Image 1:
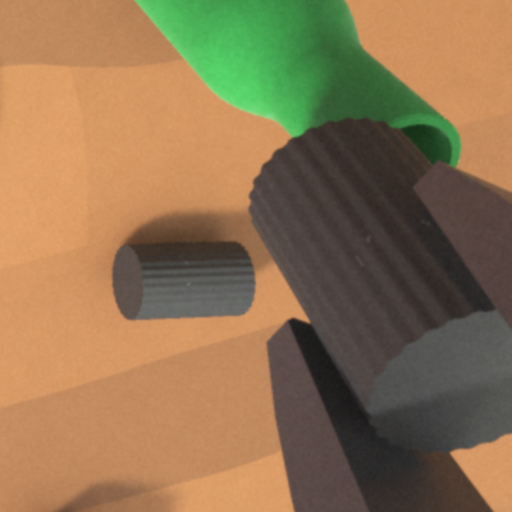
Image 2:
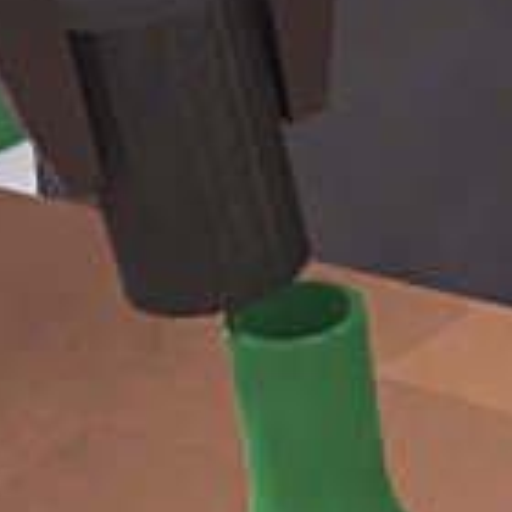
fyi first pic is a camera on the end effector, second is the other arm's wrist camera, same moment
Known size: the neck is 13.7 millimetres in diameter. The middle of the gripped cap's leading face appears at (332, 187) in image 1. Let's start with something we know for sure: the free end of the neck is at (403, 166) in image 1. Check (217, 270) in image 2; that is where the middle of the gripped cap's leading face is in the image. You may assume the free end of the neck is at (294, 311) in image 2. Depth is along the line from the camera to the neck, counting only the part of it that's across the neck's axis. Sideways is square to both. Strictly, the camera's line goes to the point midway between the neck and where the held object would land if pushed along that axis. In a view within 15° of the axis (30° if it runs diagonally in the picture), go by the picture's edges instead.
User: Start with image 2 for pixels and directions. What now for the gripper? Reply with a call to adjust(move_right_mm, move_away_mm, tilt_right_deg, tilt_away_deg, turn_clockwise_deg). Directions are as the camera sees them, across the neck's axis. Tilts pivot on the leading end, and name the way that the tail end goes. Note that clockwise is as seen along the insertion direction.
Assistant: adjust(6.8, -6.9, 5, 0, 0)
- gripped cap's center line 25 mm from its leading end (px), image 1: (448, 349)
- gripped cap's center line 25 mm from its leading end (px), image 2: (156, 34)
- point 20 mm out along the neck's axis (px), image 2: (266, 118)
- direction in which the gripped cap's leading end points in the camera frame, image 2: [0.22, 0.85, 0.48]
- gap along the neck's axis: 0.22 cm
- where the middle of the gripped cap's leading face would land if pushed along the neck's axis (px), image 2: (220, 290)
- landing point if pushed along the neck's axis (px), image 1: (322, 176)
